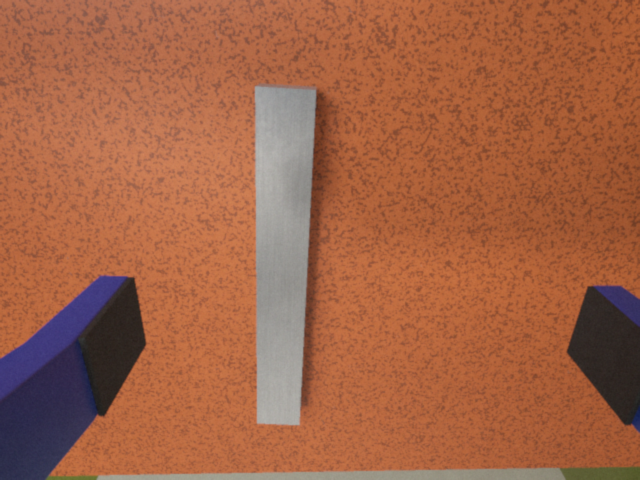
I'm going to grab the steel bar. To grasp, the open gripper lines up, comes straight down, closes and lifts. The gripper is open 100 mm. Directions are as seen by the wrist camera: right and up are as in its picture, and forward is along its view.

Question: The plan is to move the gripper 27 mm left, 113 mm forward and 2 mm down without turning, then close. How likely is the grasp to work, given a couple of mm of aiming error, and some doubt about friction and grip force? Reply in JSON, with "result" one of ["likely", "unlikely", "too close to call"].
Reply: {"result": "likely"}

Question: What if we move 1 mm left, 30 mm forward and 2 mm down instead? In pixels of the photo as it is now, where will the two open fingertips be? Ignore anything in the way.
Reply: (178, 302) and (511, 309)

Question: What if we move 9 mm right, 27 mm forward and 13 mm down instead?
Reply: (212, 339) and (552, 345)
